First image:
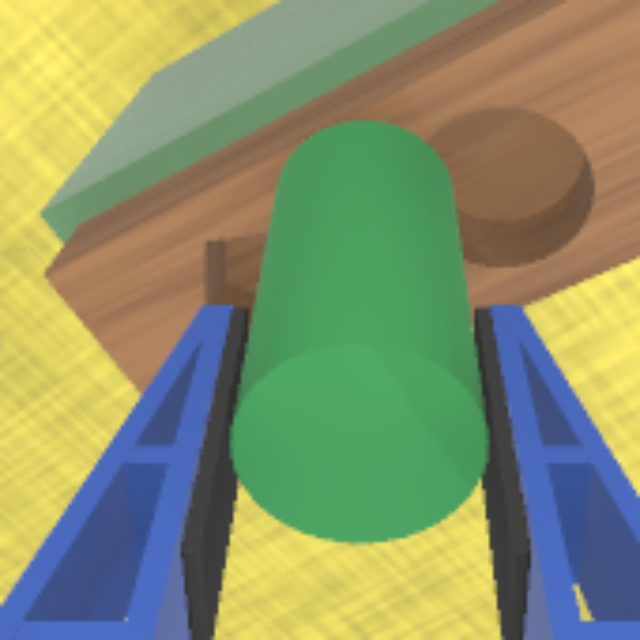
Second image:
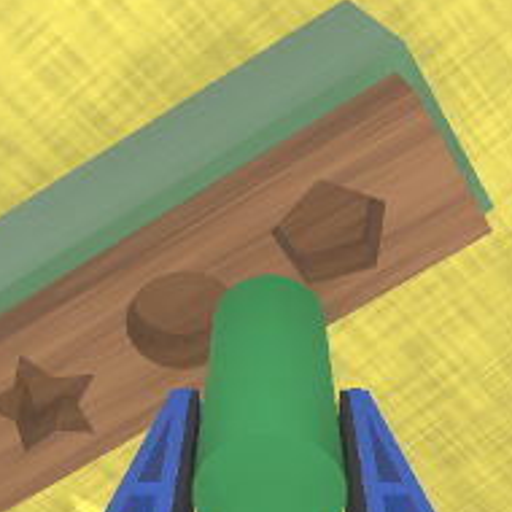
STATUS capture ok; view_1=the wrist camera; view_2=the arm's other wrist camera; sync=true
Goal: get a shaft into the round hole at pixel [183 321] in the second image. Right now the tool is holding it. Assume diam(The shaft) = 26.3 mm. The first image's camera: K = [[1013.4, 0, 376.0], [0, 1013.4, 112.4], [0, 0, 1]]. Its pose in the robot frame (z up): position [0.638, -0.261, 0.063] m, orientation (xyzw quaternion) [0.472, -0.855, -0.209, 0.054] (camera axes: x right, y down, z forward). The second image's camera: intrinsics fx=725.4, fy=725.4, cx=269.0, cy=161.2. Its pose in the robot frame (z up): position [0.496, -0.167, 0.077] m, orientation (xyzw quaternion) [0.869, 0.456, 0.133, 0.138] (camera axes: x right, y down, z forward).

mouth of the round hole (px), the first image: (501, 190)
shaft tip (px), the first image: (364, 201)
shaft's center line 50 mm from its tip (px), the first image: (359, 441)
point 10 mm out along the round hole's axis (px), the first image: (502, 224)
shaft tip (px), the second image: (269, 324)
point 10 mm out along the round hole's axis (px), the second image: (183, 346)
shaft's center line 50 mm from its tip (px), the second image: (269, 490)
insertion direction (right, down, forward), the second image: [-0.10, -0.36, 0.93]
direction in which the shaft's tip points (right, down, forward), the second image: [0.00, -0.36, 0.93]
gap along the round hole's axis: 4 mm
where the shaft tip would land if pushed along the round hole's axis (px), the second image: (267, 313)
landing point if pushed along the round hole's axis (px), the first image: (368, 187)
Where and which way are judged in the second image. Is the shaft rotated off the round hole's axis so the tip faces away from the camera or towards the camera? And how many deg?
away, 1 degree
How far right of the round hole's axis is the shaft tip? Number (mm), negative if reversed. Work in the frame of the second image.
20
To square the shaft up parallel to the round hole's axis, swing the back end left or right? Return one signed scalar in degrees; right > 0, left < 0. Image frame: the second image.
6
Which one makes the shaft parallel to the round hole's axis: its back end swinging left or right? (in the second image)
right
